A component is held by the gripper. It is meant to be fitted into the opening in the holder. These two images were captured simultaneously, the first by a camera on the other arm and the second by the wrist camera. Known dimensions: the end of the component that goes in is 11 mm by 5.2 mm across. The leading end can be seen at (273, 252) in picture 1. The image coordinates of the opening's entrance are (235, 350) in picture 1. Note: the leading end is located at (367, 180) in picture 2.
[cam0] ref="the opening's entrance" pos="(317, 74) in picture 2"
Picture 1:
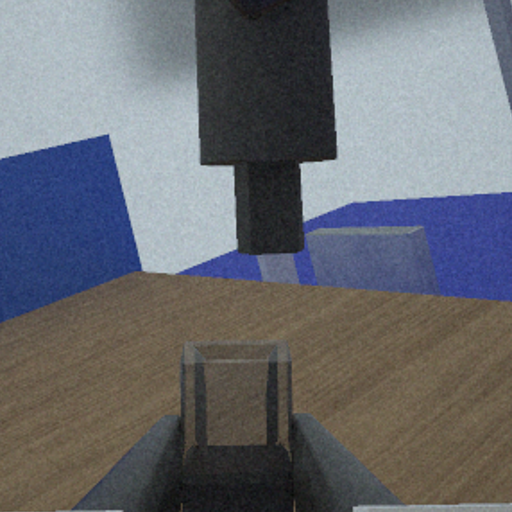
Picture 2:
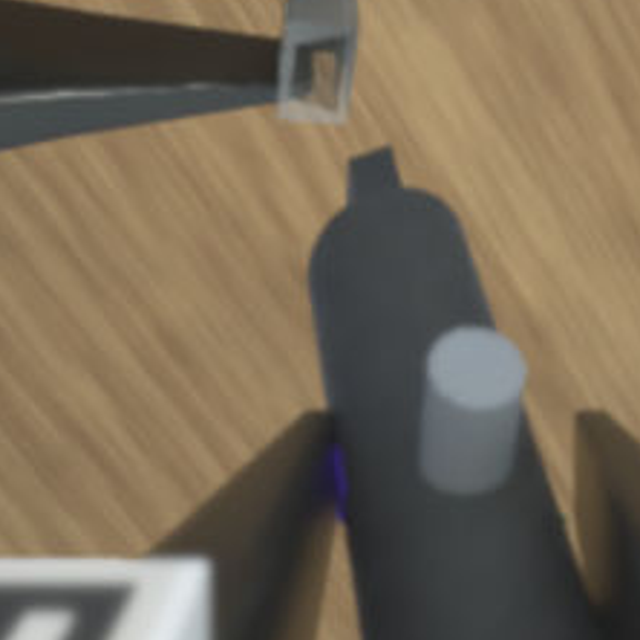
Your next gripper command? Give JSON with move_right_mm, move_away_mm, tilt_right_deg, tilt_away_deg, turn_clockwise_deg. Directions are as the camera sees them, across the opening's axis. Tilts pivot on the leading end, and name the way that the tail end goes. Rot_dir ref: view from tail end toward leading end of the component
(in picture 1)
{"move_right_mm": -5.9, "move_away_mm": -7.1, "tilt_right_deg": 2, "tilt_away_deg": -7, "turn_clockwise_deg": 5}
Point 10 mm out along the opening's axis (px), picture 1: (234, 282)
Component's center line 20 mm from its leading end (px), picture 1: (267, 126)
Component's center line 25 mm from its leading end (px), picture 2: (406, 339)
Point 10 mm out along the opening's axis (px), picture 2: (316, 122)
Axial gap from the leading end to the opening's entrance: 12.9 mm
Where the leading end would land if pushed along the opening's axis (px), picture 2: (363, 115)
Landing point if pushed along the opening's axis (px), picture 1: (274, 335)
